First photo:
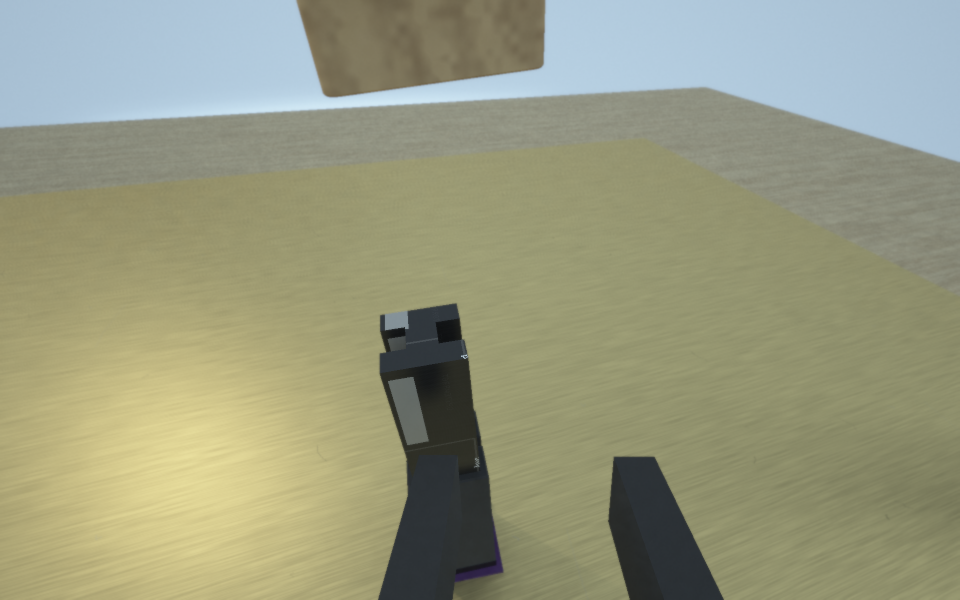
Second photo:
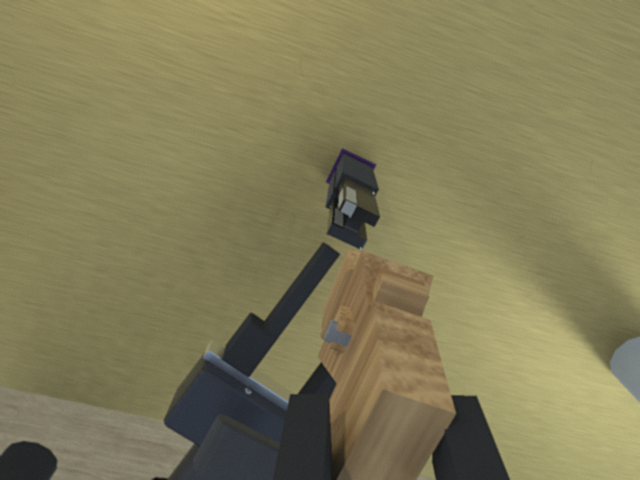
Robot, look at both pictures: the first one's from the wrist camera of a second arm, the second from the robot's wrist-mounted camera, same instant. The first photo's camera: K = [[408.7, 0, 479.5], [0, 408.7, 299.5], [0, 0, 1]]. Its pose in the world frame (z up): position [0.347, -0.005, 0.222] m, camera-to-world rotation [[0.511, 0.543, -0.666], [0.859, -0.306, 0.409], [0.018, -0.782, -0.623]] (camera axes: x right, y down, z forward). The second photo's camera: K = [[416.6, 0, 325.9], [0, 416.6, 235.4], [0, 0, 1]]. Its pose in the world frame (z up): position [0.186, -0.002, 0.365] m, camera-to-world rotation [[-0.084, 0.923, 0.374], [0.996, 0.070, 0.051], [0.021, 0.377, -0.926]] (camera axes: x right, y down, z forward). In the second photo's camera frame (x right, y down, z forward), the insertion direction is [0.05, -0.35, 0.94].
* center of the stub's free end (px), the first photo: (421, 335)
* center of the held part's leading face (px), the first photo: (421, 64)
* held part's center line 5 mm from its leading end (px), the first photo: (417, 29)
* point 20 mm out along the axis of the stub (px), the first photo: (409, 277)
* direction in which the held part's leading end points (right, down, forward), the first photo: [0.07, 0.77, 0.63]
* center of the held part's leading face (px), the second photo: (370, 292)
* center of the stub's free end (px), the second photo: (353, 225)
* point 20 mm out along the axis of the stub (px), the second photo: (353, 237)
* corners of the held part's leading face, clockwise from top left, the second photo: (348, 247), (421, 272), (391, 335), (322, 311)
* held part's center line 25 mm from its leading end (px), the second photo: (373, 324)
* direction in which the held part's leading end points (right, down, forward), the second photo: [0.06, -0.34, 0.94]
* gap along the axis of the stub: 66.1 mm
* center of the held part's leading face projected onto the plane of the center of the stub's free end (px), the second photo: (364, 238)
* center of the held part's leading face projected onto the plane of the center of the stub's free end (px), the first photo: (456, 339)
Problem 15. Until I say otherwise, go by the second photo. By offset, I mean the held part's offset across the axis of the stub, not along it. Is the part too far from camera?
Yes
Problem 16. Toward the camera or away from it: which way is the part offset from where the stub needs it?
Away
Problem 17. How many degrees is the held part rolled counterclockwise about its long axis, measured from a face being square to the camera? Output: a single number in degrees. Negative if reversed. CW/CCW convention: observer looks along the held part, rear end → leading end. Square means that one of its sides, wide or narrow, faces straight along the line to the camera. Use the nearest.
-26
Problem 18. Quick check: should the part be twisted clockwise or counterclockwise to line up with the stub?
clockwise
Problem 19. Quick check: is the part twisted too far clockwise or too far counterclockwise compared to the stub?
counterclockwise
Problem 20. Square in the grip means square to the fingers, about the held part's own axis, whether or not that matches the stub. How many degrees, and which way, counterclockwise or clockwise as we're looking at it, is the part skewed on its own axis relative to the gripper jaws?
22 degrees clockwise
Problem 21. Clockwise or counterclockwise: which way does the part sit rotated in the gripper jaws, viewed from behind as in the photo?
Clockwise
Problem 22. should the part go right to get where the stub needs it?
no
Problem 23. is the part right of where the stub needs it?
yes
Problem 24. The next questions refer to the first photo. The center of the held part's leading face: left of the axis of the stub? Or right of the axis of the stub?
right
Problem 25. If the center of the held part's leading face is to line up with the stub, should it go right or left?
left
